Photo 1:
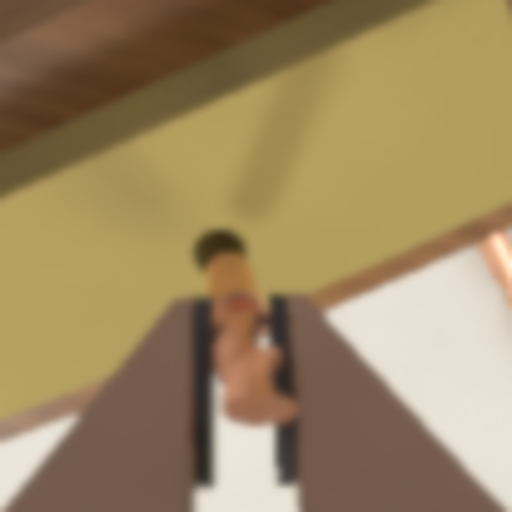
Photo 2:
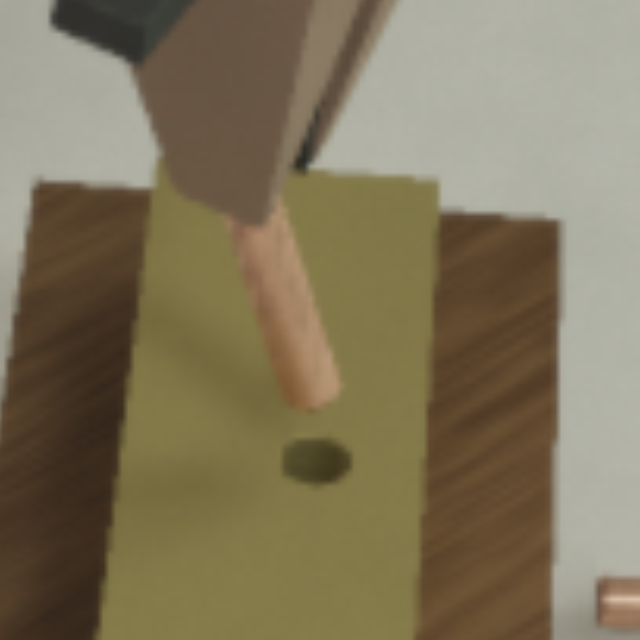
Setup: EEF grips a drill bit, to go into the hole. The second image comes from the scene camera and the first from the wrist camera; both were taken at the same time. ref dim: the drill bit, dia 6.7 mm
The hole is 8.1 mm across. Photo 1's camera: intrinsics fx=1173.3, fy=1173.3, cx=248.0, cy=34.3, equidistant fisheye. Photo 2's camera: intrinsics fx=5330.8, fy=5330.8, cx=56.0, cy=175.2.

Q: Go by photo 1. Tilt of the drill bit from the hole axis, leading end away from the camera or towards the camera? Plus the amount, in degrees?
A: 20° away
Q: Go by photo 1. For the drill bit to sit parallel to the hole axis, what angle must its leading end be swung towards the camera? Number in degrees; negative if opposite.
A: 20
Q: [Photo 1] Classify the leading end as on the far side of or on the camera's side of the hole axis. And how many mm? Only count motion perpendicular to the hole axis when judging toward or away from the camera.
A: 1 mm to the camera's side
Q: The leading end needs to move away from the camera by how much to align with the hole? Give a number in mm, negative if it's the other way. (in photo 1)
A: 1
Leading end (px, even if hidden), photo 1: (229, 275)
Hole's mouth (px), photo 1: (219, 253)
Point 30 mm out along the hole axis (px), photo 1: (233, 370)
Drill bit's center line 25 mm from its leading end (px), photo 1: (237, 313)
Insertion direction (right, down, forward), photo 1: [-0.08, -0.33, 0.94]
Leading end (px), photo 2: (313, 397)
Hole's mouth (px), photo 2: (314, 459)
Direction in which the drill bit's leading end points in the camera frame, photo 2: [0.29, 0.83, 0.47]
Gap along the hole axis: 8 mm
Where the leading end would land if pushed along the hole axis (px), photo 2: (309, 451)
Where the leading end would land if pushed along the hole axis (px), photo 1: (225, 246)
